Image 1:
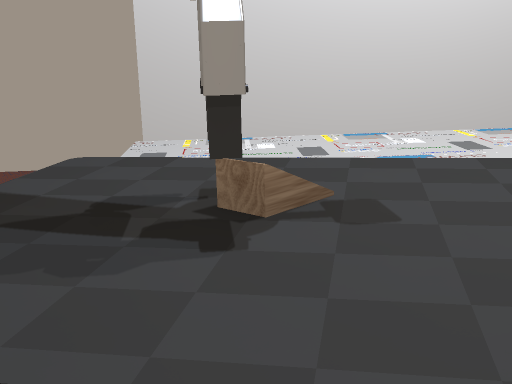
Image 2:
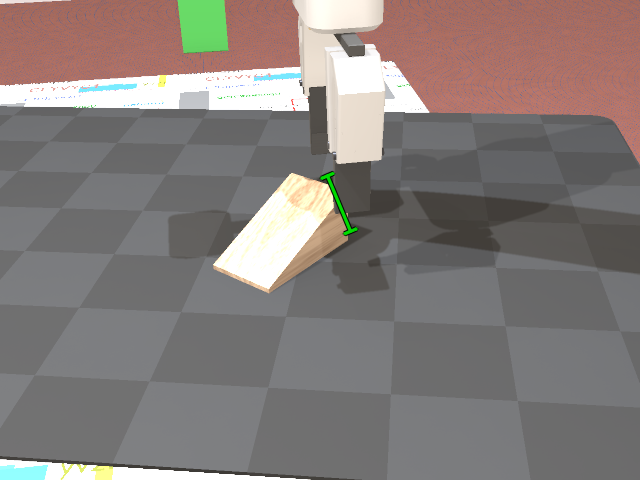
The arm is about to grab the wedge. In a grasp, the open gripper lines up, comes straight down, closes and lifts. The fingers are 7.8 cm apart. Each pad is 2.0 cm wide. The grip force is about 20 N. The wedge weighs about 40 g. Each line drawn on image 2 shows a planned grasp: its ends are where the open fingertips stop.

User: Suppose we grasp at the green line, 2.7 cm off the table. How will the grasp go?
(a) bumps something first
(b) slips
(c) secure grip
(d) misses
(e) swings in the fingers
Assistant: b
